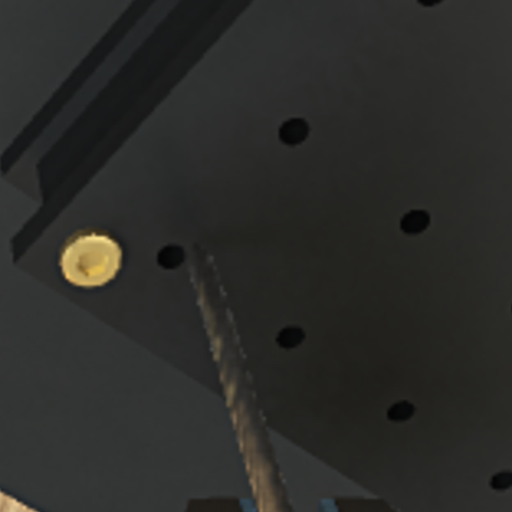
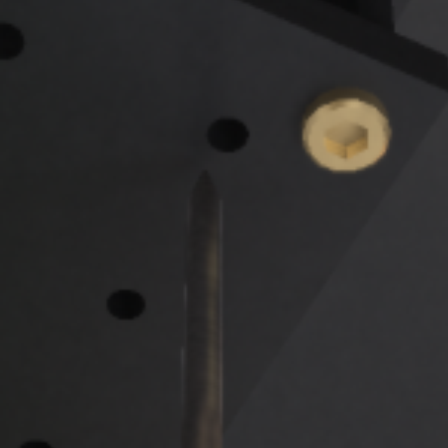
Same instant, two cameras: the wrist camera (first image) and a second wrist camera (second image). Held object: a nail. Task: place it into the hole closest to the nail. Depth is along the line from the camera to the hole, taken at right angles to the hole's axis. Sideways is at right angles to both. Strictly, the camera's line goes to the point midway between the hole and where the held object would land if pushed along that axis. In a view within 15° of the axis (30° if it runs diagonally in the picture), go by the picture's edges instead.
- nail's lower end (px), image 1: [194, 244]
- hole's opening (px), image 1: [171, 256]
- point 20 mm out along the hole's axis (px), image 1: [203, 373]
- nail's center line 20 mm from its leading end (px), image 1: [230, 361]
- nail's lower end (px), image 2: [205, 171]
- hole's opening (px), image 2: [227, 135]
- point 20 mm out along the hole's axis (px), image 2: [227, 318]
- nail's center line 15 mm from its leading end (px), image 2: [203, 308]
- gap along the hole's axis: 1.0 mm
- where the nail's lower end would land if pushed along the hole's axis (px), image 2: [205, 163]
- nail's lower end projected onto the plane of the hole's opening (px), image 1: [193, 238]

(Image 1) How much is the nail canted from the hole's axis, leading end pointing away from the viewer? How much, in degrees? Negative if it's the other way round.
0

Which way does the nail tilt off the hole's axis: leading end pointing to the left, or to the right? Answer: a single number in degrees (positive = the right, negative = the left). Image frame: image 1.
0

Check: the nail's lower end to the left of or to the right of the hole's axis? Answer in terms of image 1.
right

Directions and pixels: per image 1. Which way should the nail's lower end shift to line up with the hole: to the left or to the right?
left

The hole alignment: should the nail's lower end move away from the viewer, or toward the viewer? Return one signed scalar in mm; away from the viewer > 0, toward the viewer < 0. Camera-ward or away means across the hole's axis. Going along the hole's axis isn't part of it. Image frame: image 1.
1.3

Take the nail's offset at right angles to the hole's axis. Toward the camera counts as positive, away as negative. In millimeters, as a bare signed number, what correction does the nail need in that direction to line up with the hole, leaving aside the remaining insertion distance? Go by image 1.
-1.3

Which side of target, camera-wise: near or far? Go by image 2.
Far.

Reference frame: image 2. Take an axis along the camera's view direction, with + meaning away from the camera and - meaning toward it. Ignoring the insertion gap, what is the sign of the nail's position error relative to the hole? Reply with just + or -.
+
